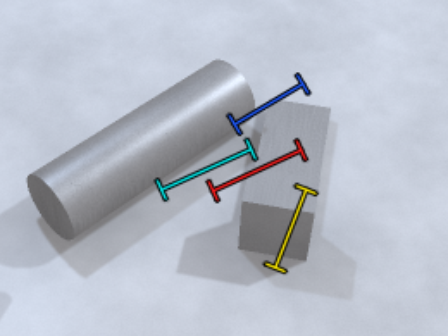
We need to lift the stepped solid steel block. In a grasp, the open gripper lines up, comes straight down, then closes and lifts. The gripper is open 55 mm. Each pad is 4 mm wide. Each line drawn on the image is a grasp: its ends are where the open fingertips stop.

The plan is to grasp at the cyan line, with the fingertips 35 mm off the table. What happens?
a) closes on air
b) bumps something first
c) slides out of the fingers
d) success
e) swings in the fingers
a
